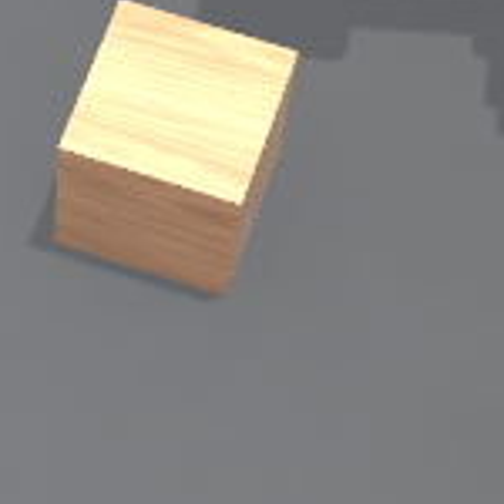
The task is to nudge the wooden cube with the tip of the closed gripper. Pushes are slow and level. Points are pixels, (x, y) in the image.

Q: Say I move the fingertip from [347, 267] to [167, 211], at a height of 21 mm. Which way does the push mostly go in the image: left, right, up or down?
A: left

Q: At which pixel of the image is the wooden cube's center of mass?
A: [173, 149]

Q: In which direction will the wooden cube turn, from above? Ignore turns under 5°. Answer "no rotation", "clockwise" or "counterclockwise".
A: clockwise
